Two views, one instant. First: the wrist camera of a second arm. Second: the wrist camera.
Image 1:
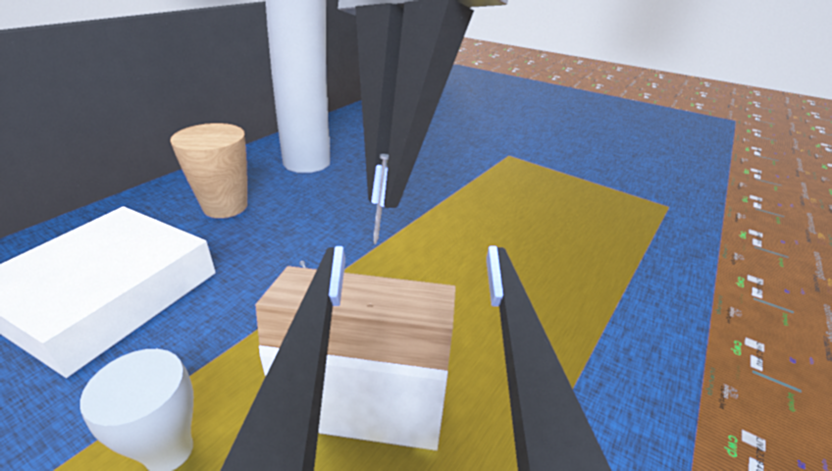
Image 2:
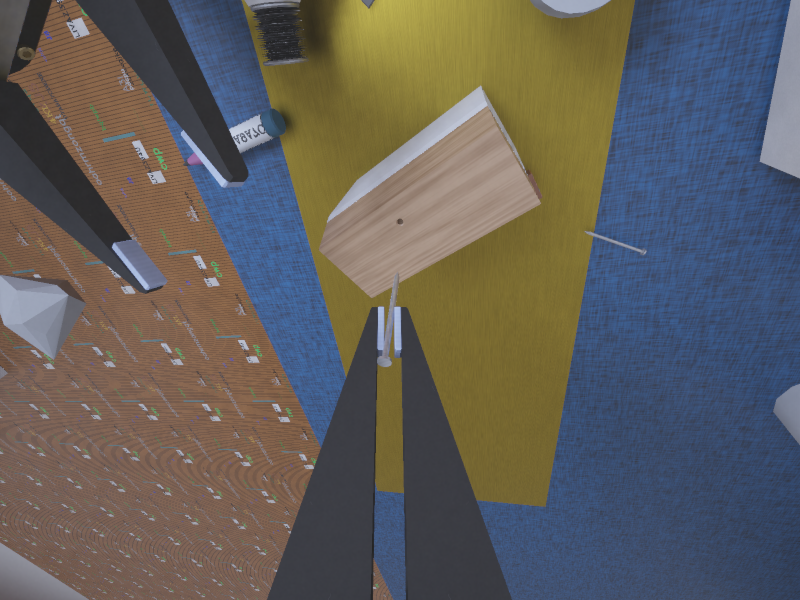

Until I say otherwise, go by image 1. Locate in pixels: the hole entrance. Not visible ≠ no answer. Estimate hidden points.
(370, 305)

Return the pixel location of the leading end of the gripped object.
(374, 244)

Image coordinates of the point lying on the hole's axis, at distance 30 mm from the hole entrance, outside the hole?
(371, 252)

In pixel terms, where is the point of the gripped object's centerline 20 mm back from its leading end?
(379, 206)

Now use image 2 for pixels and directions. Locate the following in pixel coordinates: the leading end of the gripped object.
(397, 271)

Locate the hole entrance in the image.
(400, 222)

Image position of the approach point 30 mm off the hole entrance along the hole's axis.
(398, 262)

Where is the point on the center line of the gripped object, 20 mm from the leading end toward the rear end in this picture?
(392, 308)

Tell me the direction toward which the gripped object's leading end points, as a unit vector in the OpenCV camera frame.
[0.11, -0.72, 0.69]

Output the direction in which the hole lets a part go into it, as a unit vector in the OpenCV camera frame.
[0.05, -0.69, 0.72]

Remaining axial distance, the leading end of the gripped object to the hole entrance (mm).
34.2 mm

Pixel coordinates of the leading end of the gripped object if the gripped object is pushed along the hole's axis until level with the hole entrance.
(400, 225)

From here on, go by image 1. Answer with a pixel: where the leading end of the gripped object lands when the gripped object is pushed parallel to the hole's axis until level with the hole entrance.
(373, 304)

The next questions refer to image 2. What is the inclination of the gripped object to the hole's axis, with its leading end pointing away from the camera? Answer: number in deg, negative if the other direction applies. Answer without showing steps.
-2.7

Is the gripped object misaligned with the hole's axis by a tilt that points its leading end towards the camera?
Yes

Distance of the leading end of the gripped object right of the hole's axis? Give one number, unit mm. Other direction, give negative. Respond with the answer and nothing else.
-0.1

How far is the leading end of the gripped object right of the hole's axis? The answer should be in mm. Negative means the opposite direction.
-0.1

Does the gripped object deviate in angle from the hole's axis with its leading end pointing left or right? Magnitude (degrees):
3.8° right

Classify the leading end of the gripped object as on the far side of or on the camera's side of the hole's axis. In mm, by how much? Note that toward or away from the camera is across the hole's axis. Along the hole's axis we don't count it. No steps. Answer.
1.8 mm to the far side
